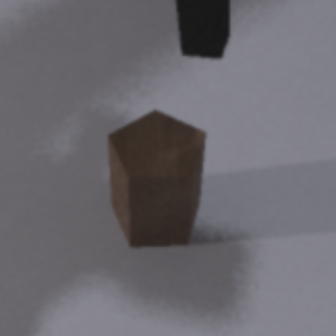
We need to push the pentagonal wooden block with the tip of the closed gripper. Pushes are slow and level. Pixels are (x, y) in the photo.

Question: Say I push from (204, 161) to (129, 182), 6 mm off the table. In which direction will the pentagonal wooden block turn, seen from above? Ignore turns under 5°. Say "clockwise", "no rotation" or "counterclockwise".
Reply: counterclockwise
